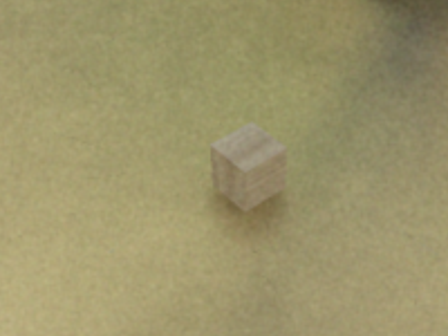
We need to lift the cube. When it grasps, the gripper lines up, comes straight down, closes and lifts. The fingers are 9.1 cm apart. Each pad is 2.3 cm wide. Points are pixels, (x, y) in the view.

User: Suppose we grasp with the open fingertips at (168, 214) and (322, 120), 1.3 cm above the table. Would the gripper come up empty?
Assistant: No.
